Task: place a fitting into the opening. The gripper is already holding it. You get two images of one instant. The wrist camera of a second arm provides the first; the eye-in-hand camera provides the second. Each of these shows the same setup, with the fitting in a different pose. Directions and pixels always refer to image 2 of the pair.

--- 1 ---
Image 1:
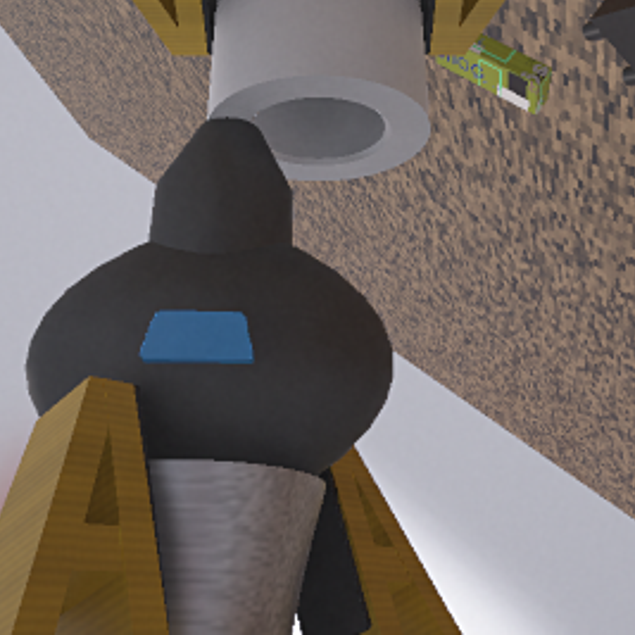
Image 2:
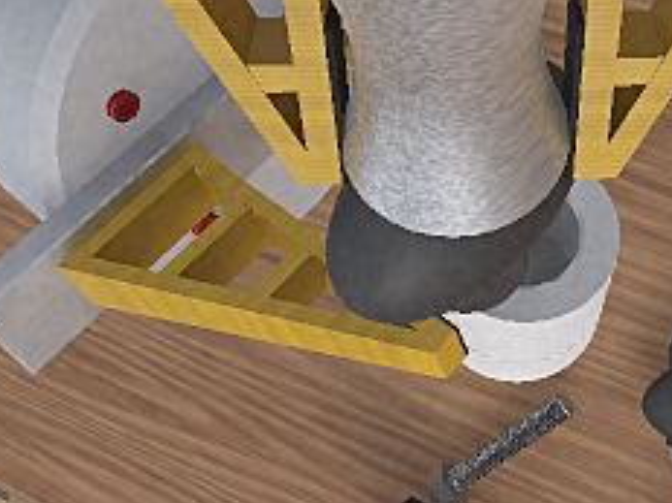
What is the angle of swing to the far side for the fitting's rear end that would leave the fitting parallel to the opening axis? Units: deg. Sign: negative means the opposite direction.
-1
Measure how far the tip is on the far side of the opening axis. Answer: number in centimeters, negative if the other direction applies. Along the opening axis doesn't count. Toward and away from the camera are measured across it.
-0.73
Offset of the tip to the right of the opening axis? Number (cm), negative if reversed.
-0.62
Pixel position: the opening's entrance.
[522, 230]
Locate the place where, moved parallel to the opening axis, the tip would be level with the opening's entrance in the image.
[468, 282]
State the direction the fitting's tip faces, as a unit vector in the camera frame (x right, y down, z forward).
[0.04, 0.48, 0.87]

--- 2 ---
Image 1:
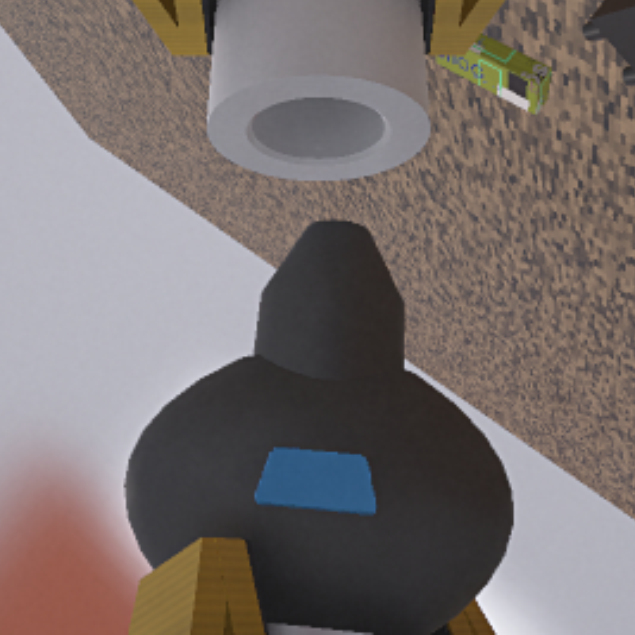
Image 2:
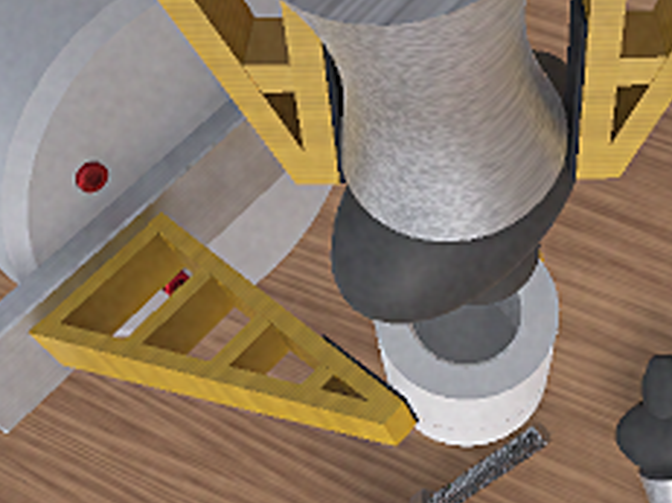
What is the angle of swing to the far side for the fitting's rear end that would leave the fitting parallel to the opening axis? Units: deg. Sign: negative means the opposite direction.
+2
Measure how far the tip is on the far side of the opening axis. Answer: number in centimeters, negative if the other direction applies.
+0.08
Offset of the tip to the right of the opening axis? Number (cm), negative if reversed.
+0.22
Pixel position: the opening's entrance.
[466, 309]
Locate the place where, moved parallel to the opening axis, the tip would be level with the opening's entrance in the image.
[483, 303]
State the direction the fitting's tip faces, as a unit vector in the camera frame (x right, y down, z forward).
[0.10, 0.44, 0.89]

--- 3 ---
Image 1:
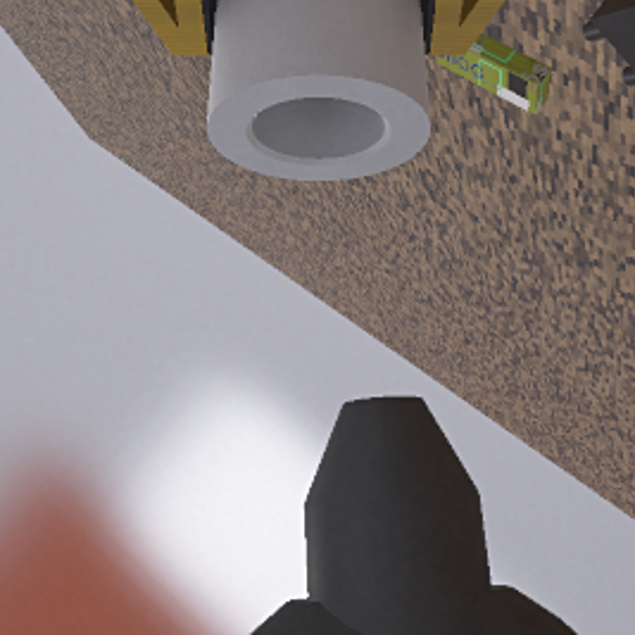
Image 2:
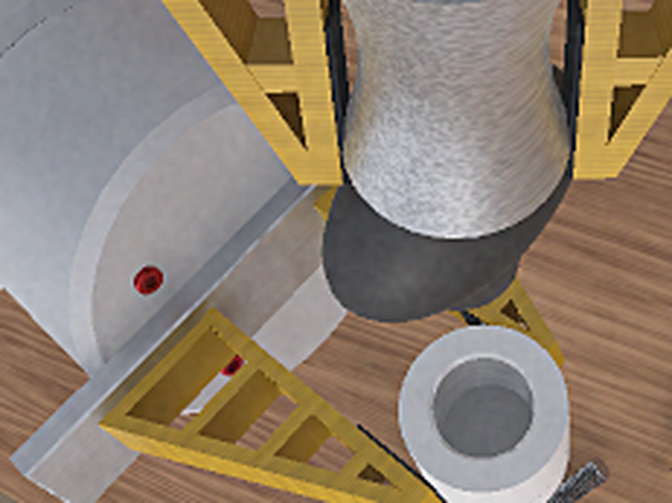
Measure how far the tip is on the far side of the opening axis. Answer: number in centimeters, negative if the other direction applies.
+0.76
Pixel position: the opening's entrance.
[482, 405]
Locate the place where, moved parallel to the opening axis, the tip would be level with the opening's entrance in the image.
[478, 353]
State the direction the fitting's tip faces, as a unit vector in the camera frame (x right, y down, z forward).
[0.00, 0.47, 0.88]

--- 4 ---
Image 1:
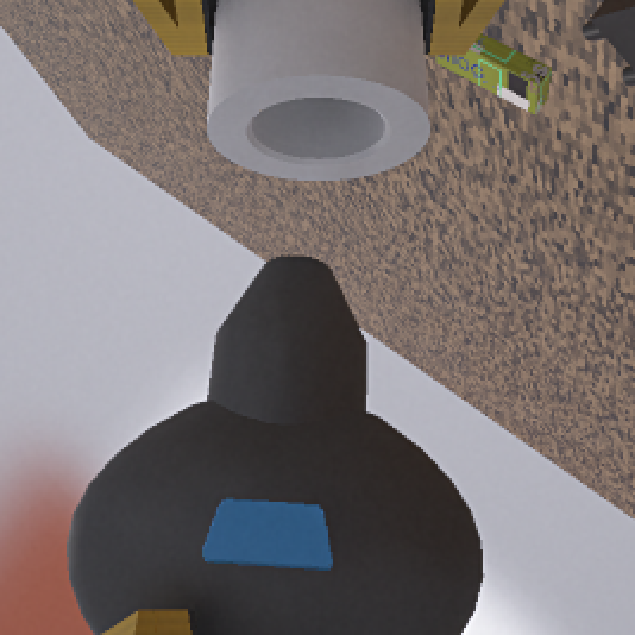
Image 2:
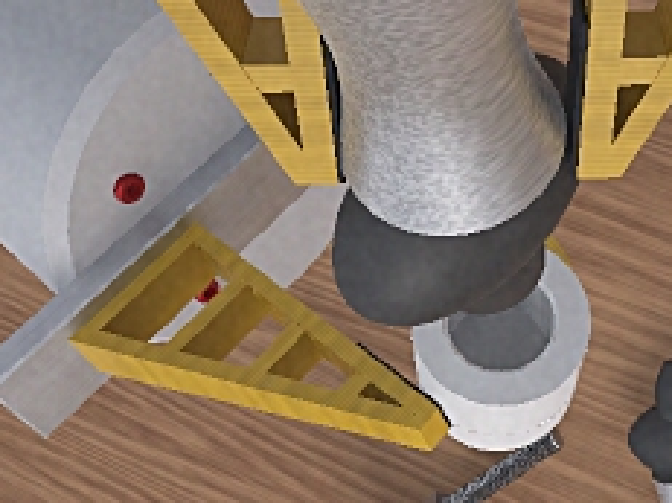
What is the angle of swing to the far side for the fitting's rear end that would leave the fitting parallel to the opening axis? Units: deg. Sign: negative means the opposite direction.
-1
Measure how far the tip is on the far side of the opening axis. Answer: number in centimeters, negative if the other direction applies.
-0.15
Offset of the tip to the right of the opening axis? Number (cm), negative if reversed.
-0.15
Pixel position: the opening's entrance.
[500, 317]
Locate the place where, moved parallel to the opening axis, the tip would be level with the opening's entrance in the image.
[488, 327]
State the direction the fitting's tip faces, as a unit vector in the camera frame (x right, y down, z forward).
[0.12, 0.49, 0.86]

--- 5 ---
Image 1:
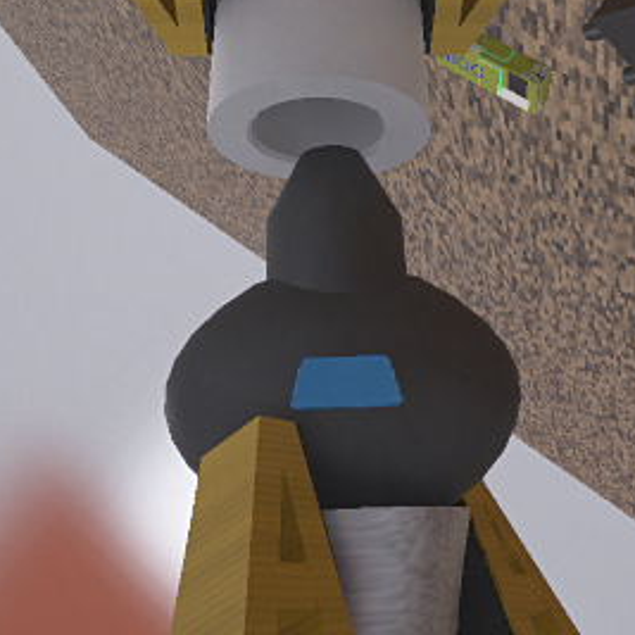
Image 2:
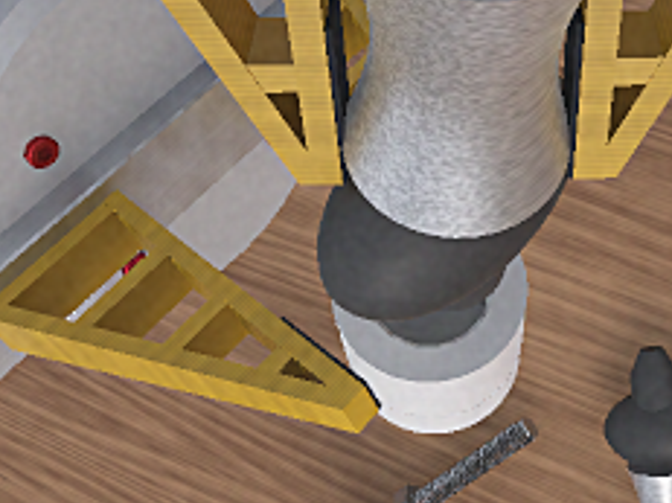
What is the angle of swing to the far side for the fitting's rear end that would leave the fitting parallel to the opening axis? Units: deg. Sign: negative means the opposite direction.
0
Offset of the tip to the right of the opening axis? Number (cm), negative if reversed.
+0.18
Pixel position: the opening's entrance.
[429, 286]
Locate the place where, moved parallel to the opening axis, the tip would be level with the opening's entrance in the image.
[444, 286]
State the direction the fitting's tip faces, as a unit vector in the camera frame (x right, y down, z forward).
[-0.06, 0.47, 0.88]
